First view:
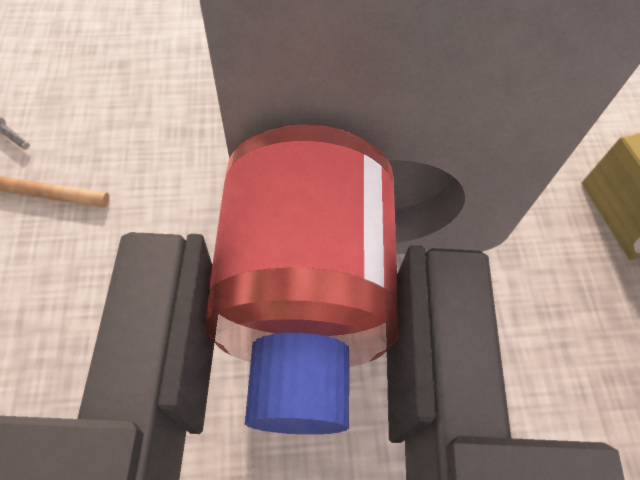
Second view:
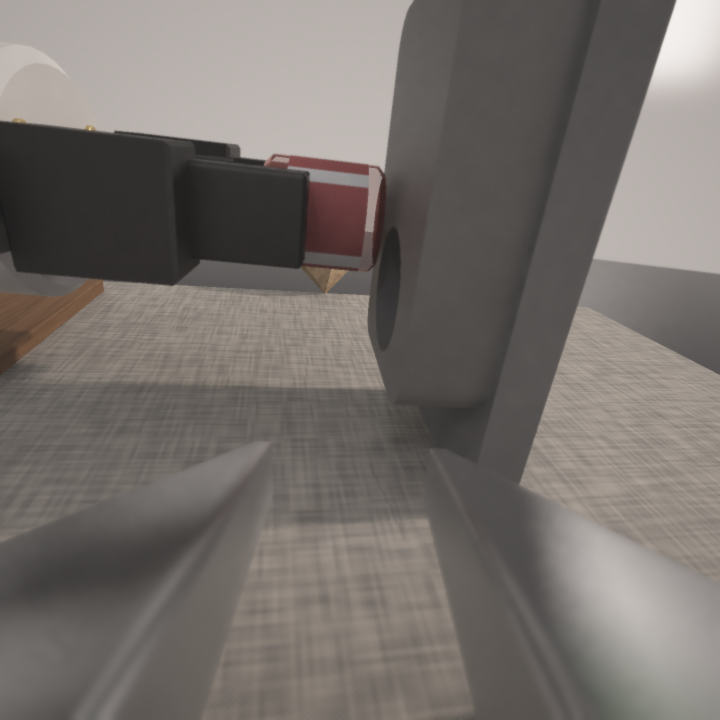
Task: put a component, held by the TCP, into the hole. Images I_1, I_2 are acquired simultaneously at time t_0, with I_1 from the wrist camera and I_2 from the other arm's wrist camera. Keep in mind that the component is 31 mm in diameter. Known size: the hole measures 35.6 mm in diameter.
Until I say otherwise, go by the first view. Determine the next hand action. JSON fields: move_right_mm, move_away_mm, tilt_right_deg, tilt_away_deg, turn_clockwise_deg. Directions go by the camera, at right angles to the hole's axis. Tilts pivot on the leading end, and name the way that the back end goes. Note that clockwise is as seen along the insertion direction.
{"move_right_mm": 14.3, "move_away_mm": 18.5, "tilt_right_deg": 2, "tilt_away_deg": 1, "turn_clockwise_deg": 0}
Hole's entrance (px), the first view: [382, 208]
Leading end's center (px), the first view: [310, 171]
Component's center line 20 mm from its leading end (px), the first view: [305, 267]
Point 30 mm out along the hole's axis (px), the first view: [391, 340]
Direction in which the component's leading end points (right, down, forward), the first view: [0.04, -0.88, 0.47]
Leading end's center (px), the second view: [378, 221]
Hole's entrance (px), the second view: [386, 290]
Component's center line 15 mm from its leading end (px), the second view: [329, 216]
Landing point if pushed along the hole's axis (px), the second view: [385, 222]
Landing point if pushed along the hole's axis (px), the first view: [310, 161]
